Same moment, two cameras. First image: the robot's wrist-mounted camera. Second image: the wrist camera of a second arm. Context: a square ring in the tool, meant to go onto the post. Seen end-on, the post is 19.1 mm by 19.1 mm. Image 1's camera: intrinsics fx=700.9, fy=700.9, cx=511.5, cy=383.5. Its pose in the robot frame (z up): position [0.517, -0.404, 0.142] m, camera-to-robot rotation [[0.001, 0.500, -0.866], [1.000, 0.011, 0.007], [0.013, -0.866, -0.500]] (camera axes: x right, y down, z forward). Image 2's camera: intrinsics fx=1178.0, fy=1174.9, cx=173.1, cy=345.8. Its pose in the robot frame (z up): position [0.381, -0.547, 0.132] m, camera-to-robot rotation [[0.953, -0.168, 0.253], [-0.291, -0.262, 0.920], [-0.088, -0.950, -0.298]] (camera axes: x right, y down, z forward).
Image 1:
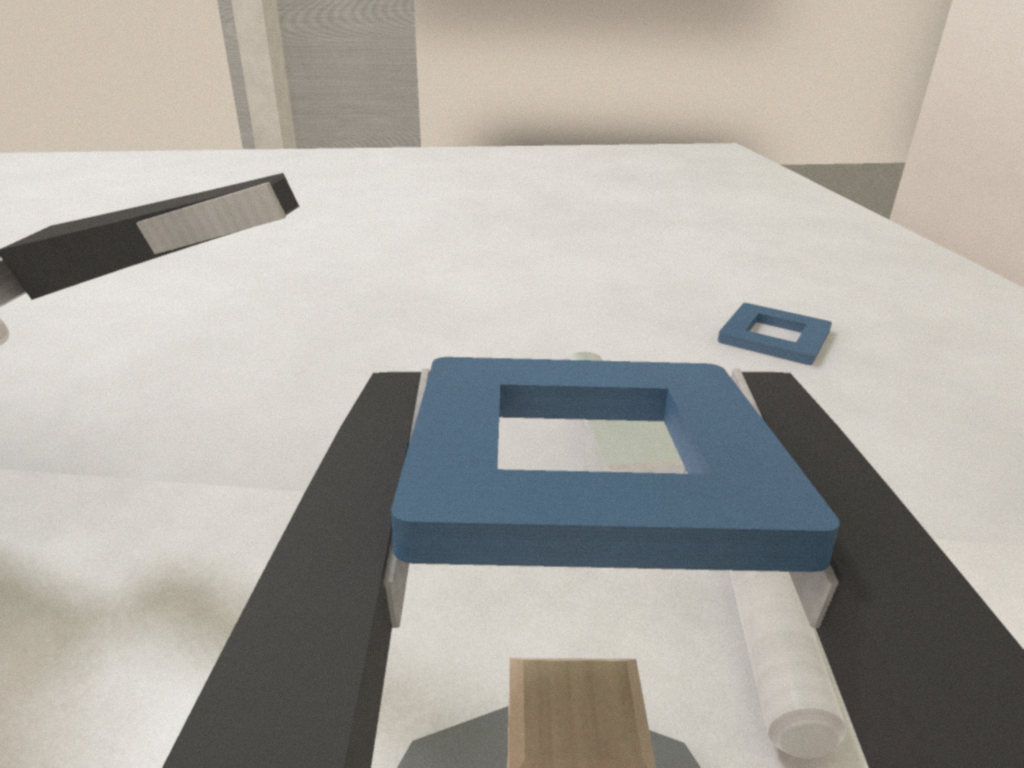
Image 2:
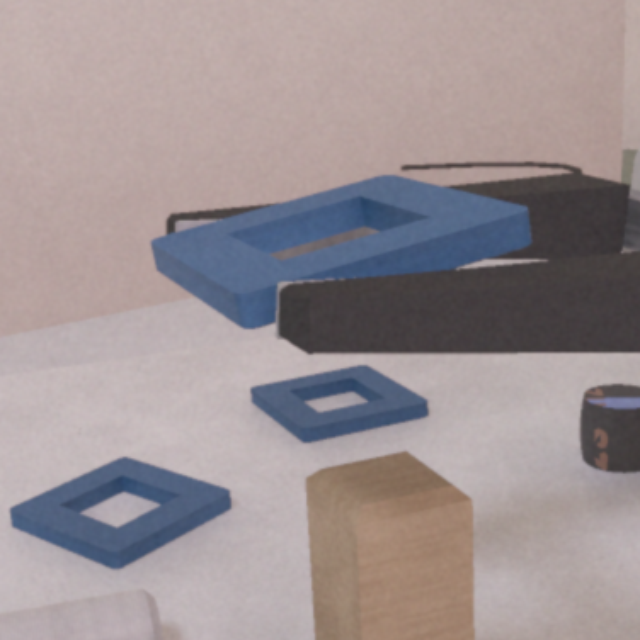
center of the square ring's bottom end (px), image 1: (590, 460)
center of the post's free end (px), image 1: (579, 706)
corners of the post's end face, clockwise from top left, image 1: (523, 660), (626, 660), (642, 760), (524, 759)
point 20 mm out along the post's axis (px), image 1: (588, 603)
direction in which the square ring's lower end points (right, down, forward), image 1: [-0.03, 0.92, 0.39]
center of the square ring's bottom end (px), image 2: (329, 258)
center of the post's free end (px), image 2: (385, 476)
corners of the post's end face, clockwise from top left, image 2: (320, 468), (406, 450), (453, 485), (362, 505)
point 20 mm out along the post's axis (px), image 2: (380, 354)
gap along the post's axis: 36.1 mm
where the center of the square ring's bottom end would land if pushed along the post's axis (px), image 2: (340, 486)
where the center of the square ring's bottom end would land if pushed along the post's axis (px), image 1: (573, 659)
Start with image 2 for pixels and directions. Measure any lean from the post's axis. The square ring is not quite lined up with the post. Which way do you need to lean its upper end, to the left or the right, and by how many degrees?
To the right, 7°
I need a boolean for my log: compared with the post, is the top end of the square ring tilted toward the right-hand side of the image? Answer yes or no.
no
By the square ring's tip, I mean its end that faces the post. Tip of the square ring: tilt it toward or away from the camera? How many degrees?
Toward, 2°
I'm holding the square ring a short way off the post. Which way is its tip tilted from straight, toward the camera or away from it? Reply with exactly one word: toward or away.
away
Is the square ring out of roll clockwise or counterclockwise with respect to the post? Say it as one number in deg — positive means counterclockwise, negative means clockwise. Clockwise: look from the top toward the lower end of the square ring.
0
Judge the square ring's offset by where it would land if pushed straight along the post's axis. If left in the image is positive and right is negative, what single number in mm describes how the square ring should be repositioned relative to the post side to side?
-6.9 mm
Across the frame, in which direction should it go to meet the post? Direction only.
right
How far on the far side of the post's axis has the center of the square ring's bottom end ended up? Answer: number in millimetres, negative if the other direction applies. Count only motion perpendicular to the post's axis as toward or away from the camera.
-3.4
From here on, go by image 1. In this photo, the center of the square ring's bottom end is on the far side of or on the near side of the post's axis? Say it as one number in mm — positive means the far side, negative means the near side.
7.5
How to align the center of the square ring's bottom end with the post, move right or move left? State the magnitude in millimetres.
right, 1.4 mm
